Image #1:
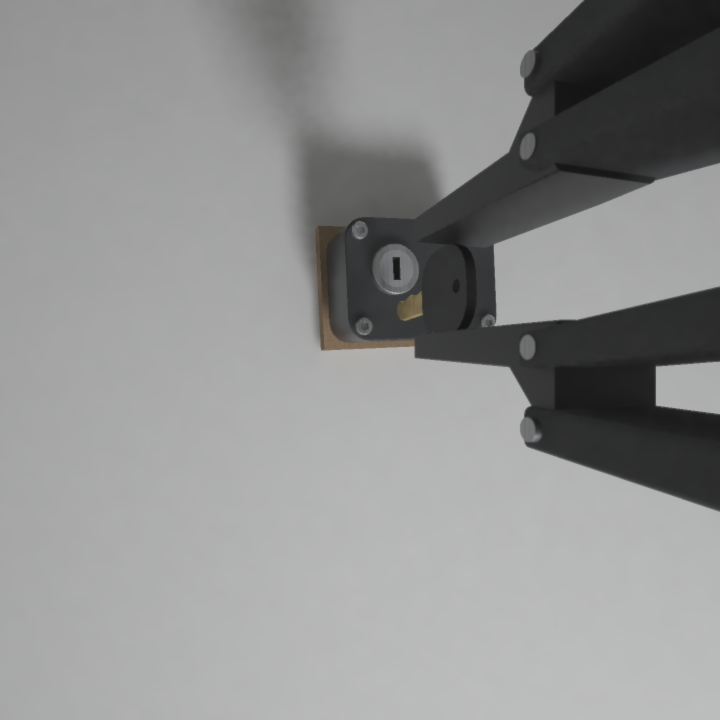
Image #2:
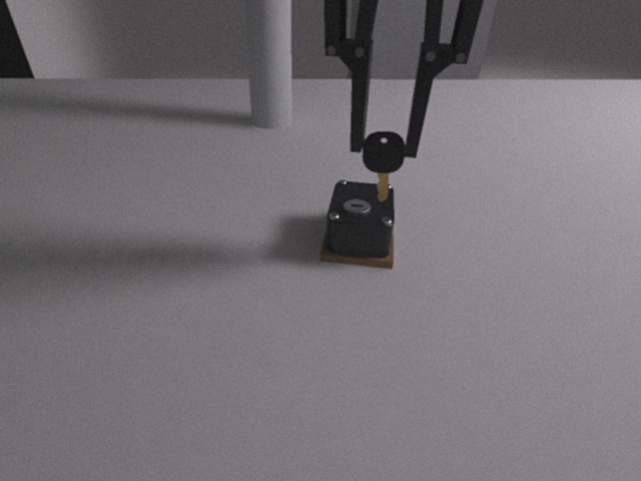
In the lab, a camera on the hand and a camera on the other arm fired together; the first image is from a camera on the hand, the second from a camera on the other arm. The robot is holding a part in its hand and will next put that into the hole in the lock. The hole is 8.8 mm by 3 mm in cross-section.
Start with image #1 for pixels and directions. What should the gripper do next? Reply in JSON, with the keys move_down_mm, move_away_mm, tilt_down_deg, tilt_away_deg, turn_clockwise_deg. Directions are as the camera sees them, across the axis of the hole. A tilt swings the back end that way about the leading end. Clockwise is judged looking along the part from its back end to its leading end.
{"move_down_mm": -15.0, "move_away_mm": 7.1, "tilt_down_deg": 3, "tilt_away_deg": -3, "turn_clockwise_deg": -3}
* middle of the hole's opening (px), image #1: (396, 268)
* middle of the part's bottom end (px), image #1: (399, 310)
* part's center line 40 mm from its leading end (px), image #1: (457, 287)
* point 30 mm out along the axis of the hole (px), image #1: (432, 252)
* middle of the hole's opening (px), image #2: (357, 205)
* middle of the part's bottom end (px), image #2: (381, 200)
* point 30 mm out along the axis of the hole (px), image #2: (360, 166)
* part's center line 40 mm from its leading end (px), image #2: (383, 143)
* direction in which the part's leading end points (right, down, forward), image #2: [0.04, 0.85, 0.53]
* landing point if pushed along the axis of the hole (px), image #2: (380, 209)
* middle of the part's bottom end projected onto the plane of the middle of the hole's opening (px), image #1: (392, 312)
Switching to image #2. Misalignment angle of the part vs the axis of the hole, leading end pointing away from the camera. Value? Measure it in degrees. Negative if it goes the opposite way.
-2
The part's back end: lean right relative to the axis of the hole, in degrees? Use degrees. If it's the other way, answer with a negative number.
-4
